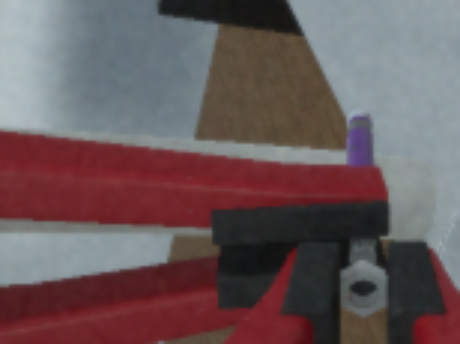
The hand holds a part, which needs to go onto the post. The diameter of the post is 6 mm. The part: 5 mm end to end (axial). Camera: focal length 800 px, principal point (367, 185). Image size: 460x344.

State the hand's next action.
Shift the part 1 mm nearer to the camera. Then guide it straight on.
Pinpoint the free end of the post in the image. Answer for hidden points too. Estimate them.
(362, 260)
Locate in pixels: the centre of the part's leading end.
(363, 282)
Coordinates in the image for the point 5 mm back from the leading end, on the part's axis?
(363, 294)
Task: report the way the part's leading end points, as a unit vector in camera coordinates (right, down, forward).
[-0.02, -0.39, 0.92]
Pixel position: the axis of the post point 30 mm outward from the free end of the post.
(364, 337)
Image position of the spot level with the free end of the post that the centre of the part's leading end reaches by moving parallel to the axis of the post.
(362, 264)
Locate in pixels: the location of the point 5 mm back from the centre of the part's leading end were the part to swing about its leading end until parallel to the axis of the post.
(363, 294)
